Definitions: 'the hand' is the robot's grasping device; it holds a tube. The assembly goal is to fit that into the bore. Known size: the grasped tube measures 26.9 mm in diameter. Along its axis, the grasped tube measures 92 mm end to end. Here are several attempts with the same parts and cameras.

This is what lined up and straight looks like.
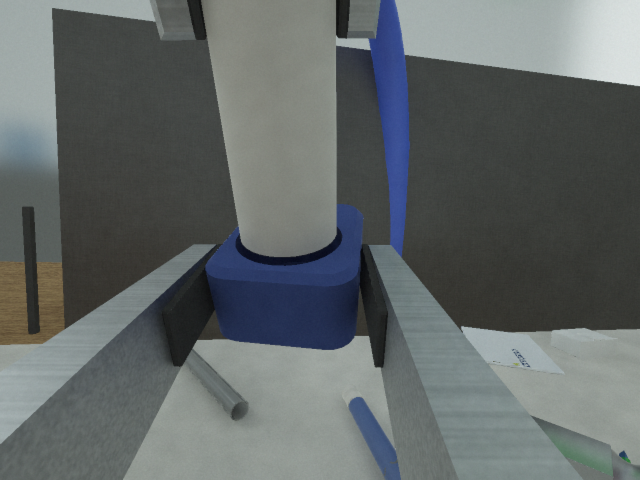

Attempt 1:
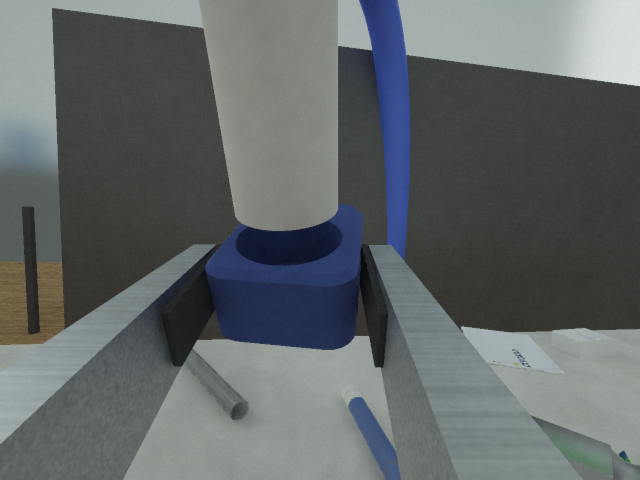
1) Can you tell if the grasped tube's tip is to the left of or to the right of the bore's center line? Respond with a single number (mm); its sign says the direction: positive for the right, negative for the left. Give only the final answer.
0
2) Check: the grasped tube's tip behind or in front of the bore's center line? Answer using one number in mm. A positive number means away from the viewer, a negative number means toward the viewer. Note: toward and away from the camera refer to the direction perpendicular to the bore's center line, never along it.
-2
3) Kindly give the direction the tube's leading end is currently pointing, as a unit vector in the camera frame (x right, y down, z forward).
[0.02, 0.87, 0.49]
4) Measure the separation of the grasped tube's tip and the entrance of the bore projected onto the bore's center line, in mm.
10 mm
